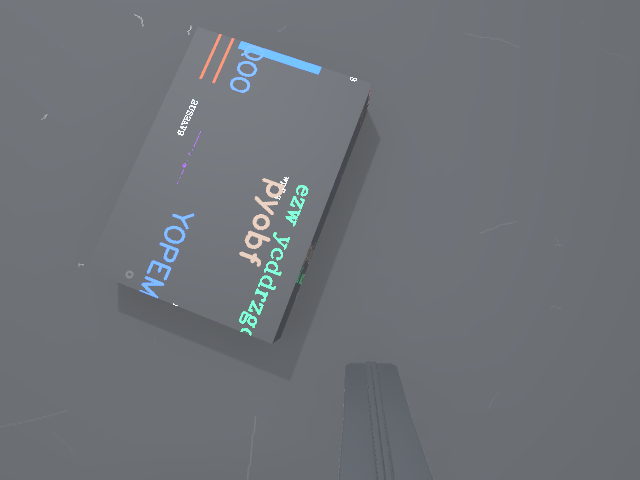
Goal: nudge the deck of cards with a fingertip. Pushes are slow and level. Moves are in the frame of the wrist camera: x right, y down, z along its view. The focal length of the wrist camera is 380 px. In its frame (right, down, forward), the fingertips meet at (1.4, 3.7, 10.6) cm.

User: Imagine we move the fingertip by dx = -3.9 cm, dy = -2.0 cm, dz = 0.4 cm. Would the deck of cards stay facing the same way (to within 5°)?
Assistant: No.
